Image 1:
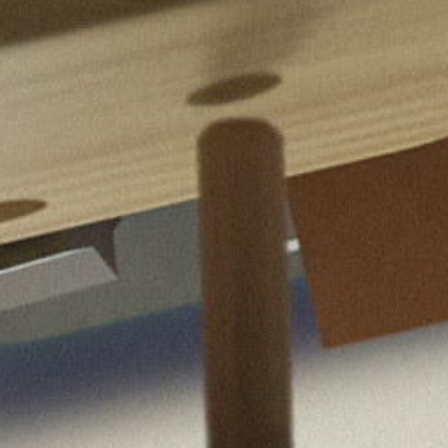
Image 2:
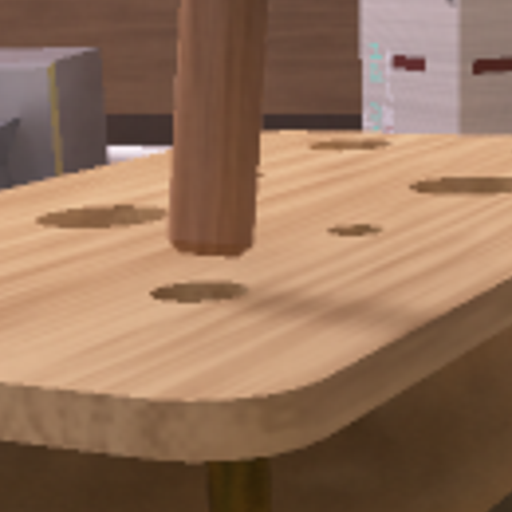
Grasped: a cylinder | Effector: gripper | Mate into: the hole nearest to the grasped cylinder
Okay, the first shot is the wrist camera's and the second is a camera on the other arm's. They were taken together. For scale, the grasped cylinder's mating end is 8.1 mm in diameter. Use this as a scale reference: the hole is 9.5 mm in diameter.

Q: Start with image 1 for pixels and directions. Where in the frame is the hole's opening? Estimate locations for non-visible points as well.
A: (233, 90)
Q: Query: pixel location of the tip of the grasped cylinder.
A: (239, 124)
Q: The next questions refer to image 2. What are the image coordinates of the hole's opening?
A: (200, 291)
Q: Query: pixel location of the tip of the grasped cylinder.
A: (209, 255)
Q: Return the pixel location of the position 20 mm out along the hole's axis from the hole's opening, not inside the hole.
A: (187, 75)
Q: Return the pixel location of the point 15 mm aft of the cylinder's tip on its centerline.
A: (219, 92)
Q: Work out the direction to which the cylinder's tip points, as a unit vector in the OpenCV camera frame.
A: [-0.07, 0.99, 0.13]
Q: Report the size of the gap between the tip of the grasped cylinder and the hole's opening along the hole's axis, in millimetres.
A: 3.5
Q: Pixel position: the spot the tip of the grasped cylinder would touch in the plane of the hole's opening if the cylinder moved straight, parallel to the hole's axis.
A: (211, 291)
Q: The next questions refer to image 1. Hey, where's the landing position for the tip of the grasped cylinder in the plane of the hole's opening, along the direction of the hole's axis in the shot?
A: (231, 88)
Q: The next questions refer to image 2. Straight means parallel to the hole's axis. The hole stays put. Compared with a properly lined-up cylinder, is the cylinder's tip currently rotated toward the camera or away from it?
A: The tip is rotated 9° toward the camera.
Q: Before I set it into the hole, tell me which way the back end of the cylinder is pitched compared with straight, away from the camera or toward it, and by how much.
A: Away from the camera by 9°
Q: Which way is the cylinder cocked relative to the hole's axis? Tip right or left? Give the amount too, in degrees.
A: 7° left
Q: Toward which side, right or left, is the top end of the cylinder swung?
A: right
